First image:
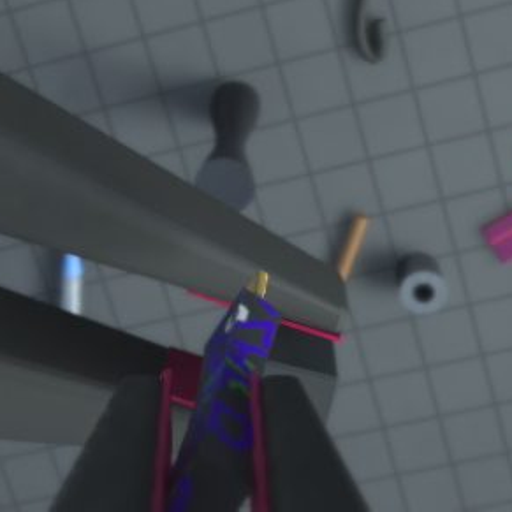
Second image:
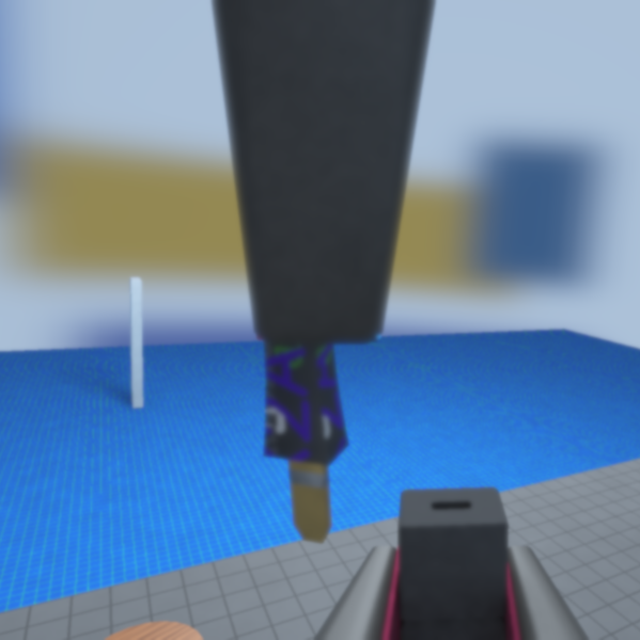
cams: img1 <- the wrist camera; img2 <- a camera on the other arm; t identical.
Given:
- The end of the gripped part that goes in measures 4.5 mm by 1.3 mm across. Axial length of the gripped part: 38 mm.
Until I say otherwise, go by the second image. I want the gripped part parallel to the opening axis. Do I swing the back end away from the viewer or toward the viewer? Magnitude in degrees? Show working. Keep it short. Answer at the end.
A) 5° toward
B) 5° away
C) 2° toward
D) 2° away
If it were straight, the gripped part would be seen about 59° from end-on
It's seen about 54° from end-on
Its back end leans 59 - 54 = 5° toward the viewer, so its tip points away from the viewer
Answer: B
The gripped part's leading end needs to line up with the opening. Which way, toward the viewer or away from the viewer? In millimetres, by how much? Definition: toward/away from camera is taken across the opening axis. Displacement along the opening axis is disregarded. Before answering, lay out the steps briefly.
The second image: tip at (313, 539), opening at (451, 505)
The first image: tip at (255, 279), opening at (284, 421)
Let g be the gap along the axis, d the offset away from the second image's camera, and s the offset to the right in the second image
s ≈ -16.7 mm
In the second image it looks -3.7 mm out along the axis: 0.88 g + 0.47 d + 0.06 s = -3.7
In the first image it looks -2.8 mm across the axis (right is positive): 0.98 d - 0.19 s = -2.8
Solving: g = 0.2 mm, d = -6.1 mm
Answer: away, 6.1 mm
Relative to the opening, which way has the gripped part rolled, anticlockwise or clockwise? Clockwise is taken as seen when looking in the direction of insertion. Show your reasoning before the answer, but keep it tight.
Across its tip, its midline runs from (303, 537) to (323, 541)
Matched to the opening, that would run from (302, 540) to (324, 539)
So it's rolled about 18° clockwise
Answer: clockwise
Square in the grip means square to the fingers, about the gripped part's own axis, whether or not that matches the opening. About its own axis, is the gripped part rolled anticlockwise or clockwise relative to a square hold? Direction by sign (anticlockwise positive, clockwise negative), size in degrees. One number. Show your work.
Across its tip, its midline runs from (303, 537) to (323, 541)
Square in the fingers, that would run from (302, 541) to (325, 537)
So it's rolled about 31° clockwise
Answer: -31
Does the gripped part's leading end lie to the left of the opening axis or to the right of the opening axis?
left
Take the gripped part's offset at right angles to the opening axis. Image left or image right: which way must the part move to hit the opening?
Image right
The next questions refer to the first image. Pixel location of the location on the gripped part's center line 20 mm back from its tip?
(231, 375)
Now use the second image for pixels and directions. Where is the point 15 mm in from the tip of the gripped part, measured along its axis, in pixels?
(304, 420)
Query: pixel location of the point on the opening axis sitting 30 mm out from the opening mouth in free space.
(450, 274)
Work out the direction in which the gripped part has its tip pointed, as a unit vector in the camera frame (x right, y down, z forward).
[0.00, 0.96, 0.26]
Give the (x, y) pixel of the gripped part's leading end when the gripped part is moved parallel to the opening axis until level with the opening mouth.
(313, 541)
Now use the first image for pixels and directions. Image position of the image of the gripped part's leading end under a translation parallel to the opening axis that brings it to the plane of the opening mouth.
(255, 279)
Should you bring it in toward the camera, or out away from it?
Out away from it
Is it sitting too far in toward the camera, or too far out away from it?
Too far in toward the camera
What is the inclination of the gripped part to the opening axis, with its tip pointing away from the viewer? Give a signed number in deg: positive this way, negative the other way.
+1
